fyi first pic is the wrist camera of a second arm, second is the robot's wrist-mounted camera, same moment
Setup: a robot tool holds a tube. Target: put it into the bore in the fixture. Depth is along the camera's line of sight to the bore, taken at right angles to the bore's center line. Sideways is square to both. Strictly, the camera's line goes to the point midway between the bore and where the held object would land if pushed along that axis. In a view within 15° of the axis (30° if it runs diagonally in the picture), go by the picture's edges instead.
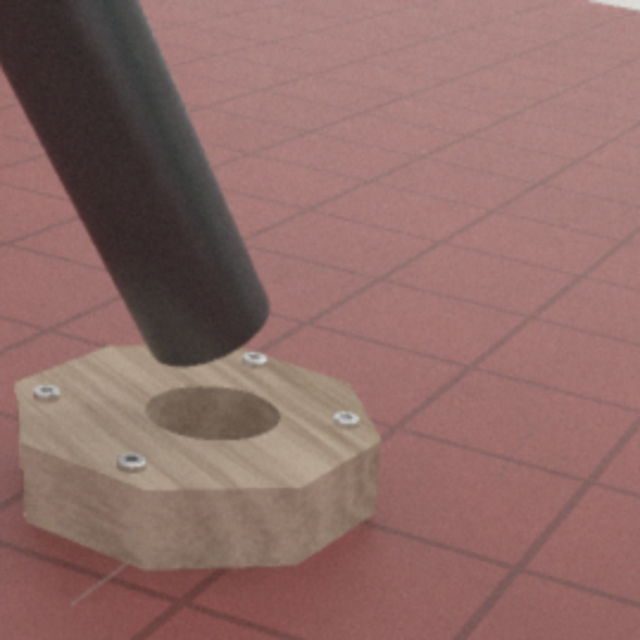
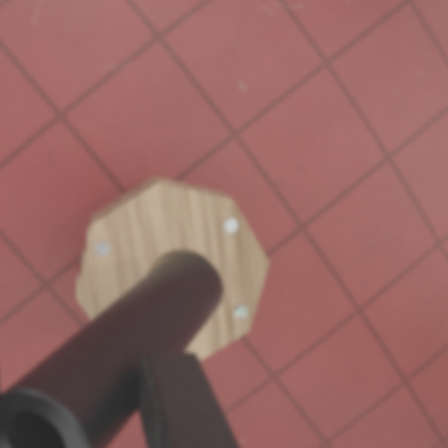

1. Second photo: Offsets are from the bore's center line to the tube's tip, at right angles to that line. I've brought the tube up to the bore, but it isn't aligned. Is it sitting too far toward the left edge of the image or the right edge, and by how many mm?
The right edge, 1.8 mm

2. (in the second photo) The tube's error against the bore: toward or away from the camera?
Toward

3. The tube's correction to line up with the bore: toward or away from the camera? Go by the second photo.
Away

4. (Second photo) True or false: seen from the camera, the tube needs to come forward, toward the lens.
False

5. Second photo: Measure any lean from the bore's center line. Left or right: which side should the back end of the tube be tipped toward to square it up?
Right
